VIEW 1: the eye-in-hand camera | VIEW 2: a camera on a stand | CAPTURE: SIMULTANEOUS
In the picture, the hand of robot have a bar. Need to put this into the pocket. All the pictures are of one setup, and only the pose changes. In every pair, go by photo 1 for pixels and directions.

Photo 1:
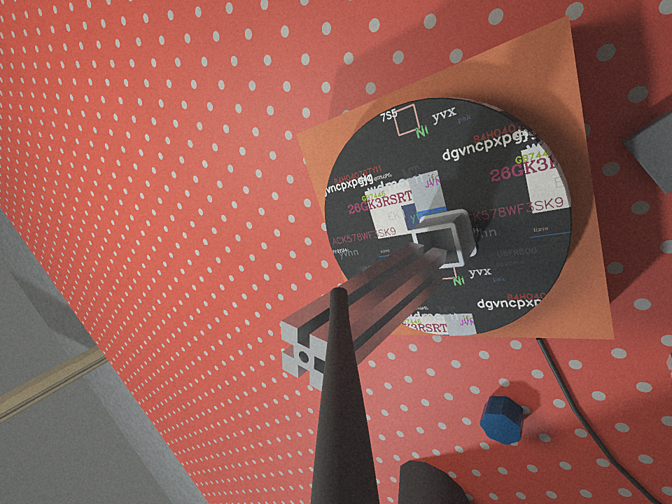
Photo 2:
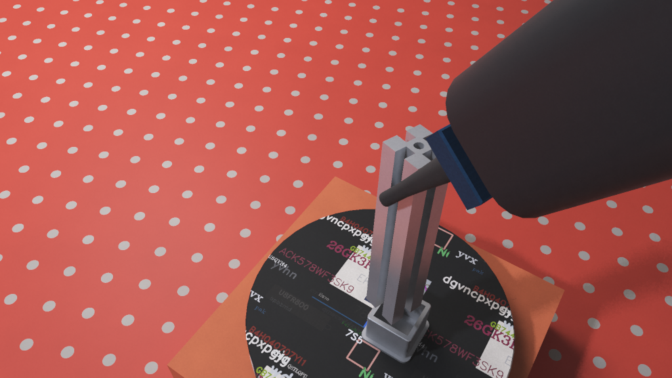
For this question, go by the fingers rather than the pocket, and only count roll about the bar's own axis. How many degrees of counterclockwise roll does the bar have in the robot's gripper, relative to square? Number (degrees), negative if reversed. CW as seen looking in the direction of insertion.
0.1
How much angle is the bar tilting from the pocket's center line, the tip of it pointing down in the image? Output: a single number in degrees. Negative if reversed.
3.7
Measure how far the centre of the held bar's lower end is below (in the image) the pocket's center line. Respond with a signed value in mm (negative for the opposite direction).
4.9
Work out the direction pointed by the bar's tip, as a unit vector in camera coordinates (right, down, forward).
[0.59, -0.28, 0.75]
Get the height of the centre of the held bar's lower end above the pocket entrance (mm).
12.7

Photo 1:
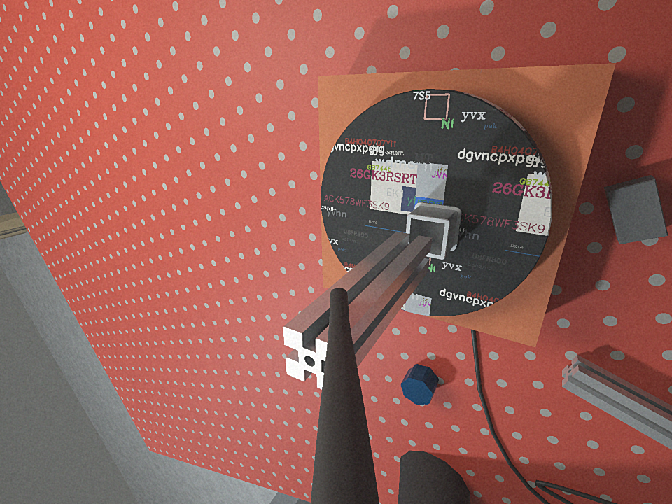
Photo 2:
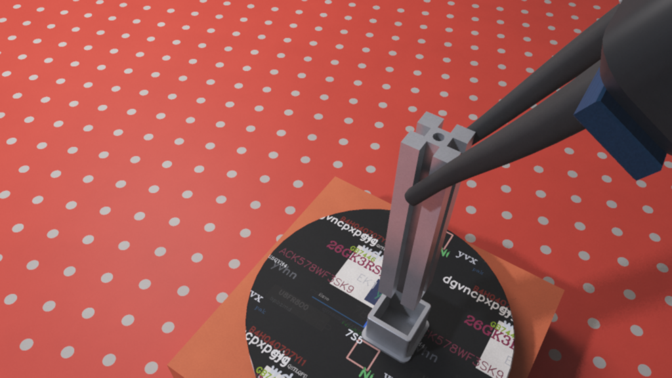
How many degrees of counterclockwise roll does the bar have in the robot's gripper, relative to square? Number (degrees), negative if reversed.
0.0
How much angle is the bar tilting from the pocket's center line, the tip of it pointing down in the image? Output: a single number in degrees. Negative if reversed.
0.0
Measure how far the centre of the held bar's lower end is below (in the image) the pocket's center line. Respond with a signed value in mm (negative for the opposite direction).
0.0
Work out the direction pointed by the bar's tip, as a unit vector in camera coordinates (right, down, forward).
[0.50, -0.36, 0.79]
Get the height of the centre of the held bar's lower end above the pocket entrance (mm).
25.3

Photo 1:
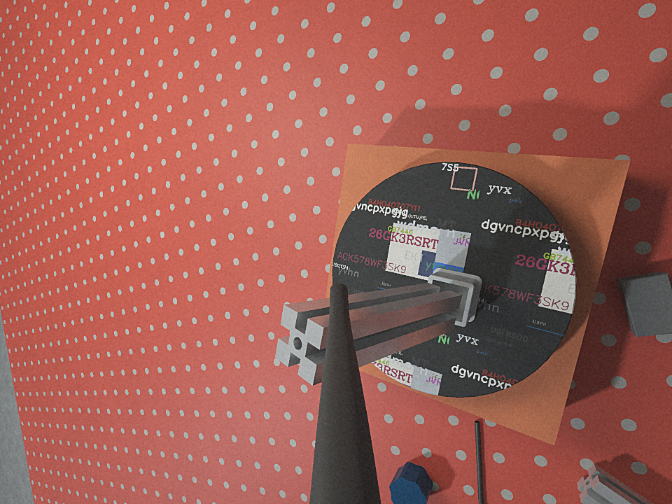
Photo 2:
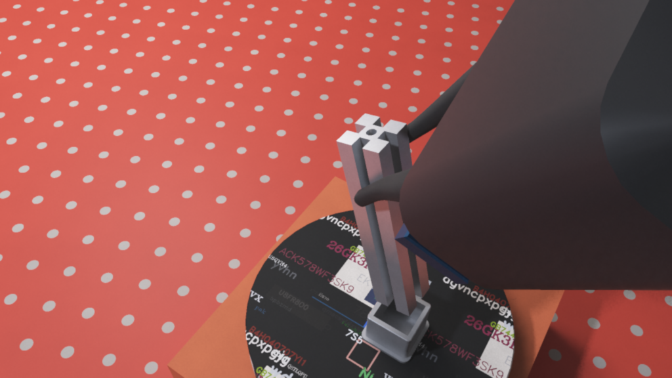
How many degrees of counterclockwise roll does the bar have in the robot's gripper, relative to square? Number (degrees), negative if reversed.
1.4
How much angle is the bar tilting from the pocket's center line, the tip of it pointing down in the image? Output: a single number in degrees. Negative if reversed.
2.3
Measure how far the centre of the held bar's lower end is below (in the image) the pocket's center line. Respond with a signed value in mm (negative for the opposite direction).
-0.1
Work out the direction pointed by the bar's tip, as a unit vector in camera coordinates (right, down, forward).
[0.68, -0.02, 0.73]
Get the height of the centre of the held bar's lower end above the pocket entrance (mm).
17.1

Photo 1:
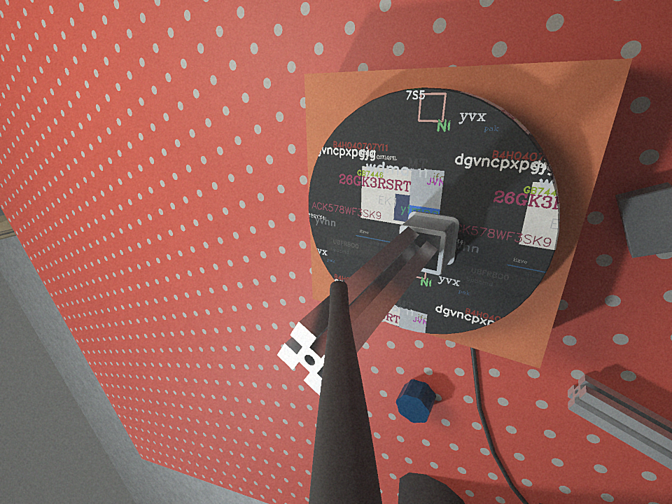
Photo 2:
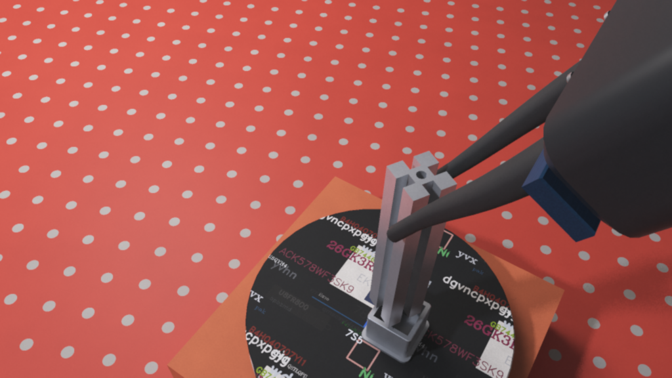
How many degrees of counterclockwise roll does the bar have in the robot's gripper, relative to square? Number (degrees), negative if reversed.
-30.4
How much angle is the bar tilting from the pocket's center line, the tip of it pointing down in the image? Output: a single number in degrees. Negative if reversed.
0.0
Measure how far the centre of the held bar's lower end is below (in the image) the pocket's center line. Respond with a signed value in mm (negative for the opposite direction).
-0.1
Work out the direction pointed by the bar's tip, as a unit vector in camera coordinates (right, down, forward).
[0.50, -0.36, 0.79]
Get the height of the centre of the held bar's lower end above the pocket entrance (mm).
2.9

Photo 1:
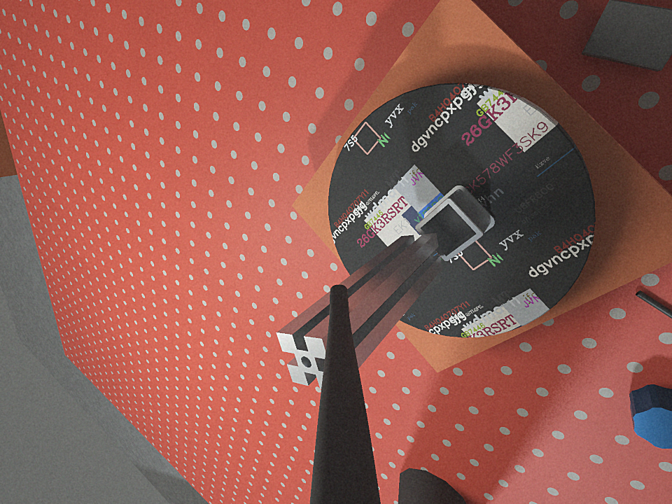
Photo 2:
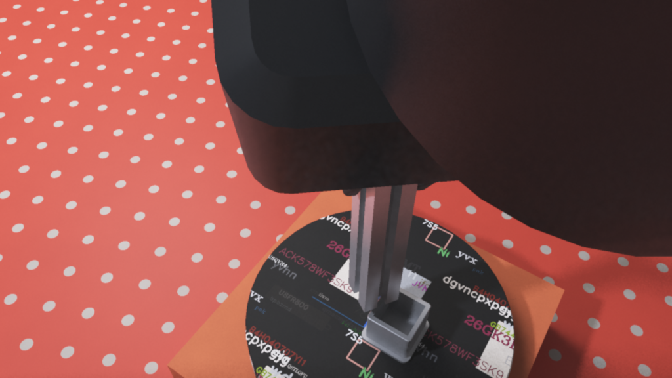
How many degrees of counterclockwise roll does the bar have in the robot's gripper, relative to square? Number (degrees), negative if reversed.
16.2
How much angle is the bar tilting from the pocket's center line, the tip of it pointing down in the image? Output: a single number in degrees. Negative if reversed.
-0.6
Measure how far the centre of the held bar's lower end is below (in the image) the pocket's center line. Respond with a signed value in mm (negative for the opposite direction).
13.1
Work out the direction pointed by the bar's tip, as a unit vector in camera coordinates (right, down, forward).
[0.56, -0.36, 0.75]
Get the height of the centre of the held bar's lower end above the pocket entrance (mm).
4.5
